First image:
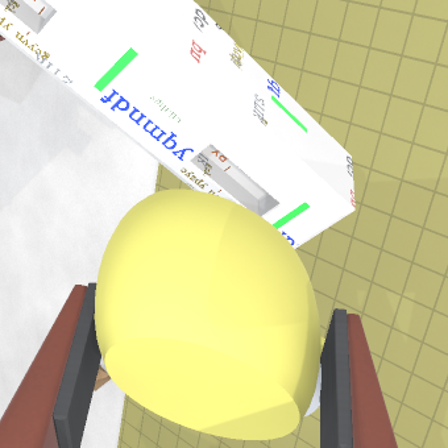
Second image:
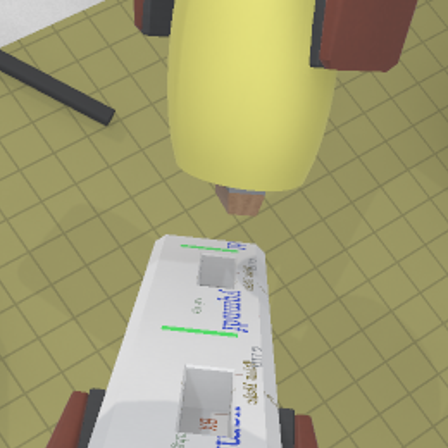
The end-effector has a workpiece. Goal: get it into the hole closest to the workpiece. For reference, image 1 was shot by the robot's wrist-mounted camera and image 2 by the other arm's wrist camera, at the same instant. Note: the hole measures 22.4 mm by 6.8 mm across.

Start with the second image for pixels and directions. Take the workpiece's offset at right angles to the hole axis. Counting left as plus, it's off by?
-1.9 mm

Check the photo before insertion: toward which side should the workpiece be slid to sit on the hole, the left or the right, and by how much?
The left, 1.9 mm

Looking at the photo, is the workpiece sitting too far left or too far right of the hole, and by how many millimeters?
Too far right, 1.9 mm
